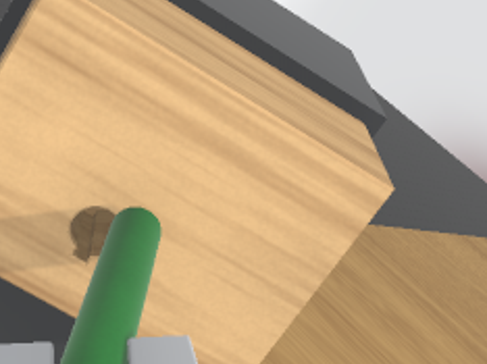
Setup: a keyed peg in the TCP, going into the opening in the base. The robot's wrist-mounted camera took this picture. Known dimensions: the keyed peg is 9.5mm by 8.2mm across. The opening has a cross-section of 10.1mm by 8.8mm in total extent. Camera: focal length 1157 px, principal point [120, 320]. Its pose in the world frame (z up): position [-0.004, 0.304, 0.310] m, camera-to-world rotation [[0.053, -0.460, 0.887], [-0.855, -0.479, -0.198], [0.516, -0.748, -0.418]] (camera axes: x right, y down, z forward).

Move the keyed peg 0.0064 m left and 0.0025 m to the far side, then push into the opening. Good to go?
Not yet. Swing the keyed peg's back end 5 degrees right and 3 degrees to the far side, pivoting on its tip. Roll it 33 degrees clockwise, as seen from its back end. Then make that move, and slide it straight in.

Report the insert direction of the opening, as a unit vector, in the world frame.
[1.00, 0.02, 0.00]

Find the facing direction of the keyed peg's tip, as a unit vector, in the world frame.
[1.00, -0.08, -0.01]

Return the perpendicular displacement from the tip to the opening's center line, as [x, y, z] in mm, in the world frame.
[-0.1, 4.7, -5.0]

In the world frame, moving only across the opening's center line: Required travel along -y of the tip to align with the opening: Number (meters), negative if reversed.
-0.0047

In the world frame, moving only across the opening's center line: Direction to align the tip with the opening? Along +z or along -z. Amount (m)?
0.0050 m -z
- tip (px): [135, 231]
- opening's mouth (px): [96, 232]
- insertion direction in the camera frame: [0.04, -0.47, 0.88]
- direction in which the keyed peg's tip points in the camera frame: [0.12, -0.41, 0.90]
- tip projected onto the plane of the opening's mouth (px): [136, 223]
